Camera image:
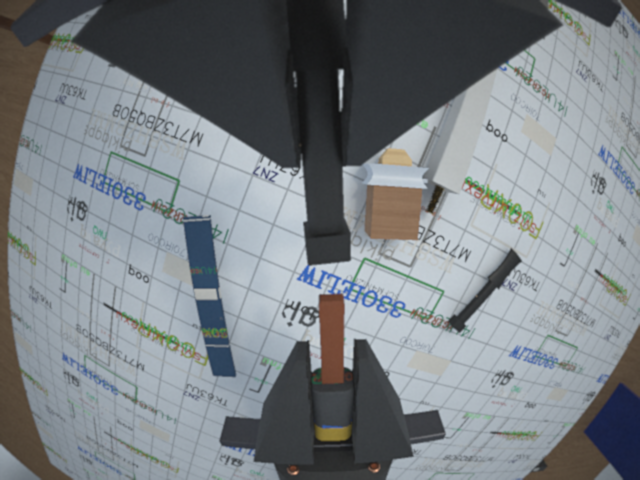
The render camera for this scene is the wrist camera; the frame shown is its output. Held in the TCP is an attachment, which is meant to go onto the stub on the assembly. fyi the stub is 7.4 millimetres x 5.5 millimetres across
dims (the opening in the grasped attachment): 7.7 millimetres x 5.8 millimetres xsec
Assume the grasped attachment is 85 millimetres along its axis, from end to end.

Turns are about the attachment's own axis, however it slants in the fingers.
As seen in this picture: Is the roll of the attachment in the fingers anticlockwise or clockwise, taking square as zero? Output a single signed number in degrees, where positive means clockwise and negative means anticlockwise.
-6
